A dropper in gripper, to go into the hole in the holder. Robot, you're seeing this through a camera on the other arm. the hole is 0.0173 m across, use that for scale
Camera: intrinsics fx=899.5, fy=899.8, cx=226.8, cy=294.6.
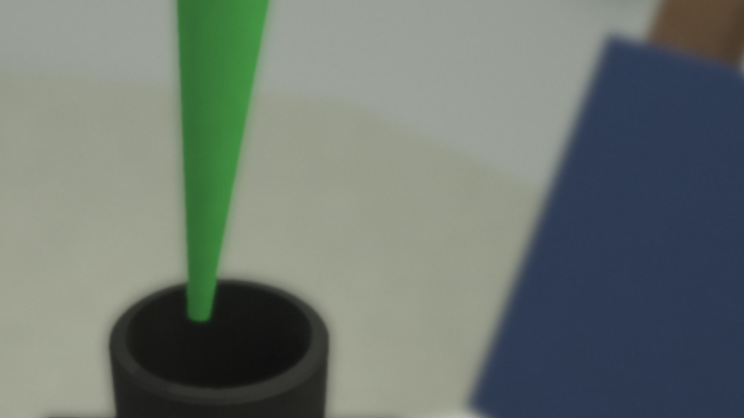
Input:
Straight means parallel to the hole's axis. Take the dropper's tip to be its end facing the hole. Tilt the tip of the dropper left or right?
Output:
Right
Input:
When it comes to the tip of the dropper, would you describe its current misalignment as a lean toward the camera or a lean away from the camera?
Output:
Toward
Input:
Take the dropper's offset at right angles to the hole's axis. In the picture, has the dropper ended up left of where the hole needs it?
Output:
Yes
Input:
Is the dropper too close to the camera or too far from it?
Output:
Too far
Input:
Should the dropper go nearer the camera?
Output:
Yes
